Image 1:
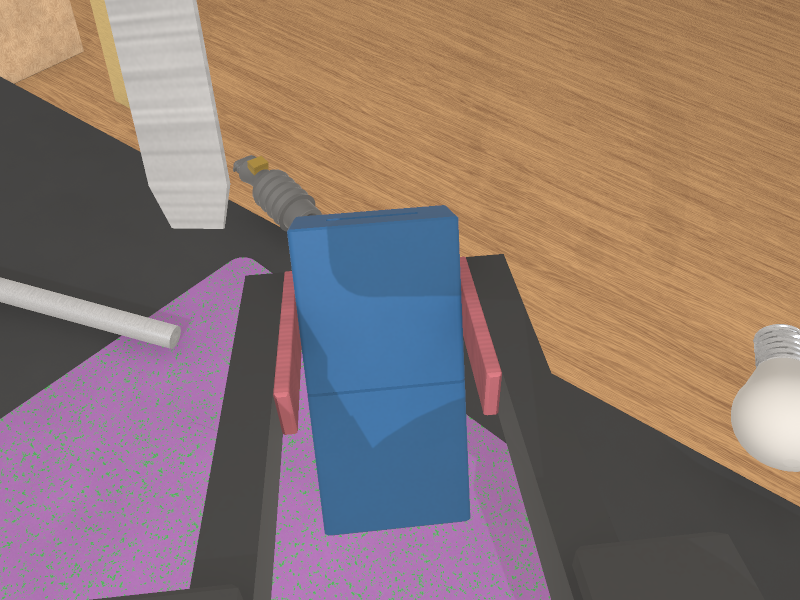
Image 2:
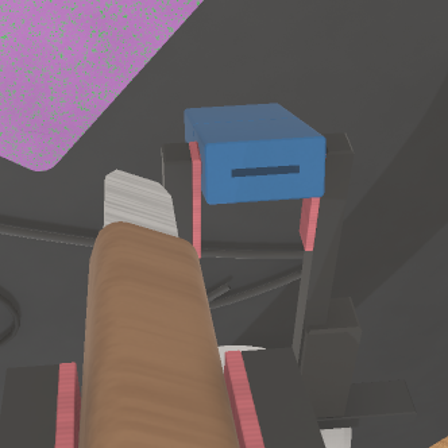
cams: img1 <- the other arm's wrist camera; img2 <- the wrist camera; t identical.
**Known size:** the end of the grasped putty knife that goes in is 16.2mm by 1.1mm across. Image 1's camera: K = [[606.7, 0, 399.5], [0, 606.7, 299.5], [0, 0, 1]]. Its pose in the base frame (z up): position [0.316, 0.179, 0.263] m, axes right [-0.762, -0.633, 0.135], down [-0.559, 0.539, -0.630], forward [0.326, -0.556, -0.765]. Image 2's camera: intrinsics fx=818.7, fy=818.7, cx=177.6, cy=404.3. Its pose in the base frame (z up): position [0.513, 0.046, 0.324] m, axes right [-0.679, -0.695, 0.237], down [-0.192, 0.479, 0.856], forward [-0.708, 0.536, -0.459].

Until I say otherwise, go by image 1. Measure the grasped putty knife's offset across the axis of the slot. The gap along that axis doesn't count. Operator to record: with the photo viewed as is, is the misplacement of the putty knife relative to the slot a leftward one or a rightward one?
Leftward
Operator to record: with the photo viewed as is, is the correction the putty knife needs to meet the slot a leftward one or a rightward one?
Rightward
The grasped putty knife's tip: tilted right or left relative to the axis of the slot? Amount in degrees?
1° right
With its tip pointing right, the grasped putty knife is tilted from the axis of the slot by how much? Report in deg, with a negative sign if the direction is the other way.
1
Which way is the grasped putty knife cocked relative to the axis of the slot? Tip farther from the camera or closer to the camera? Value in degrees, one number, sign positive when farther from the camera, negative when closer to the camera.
6
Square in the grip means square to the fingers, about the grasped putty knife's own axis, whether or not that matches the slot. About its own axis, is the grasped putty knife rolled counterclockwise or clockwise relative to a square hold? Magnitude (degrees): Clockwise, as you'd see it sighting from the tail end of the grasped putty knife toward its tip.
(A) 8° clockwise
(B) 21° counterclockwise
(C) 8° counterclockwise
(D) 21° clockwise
D
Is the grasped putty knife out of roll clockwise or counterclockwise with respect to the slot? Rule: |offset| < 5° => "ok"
Clockwise
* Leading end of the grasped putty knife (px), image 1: [198, 228]
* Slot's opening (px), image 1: [371, 216]
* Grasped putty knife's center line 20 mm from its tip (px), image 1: [174, 115]
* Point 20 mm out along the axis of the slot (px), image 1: [362, 103]
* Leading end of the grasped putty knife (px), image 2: [137, 177]
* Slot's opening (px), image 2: [265, 171]
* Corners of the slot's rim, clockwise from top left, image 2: [231, 169], [299, 164], [299, 172], [231, 177]
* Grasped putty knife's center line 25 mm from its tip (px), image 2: [140, 213]
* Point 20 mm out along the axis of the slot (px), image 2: [280, 189]
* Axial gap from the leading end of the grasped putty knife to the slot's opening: 0.3 mm
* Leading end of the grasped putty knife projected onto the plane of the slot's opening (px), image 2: [137, 176]
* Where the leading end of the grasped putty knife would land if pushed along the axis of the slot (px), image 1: [198, 229]
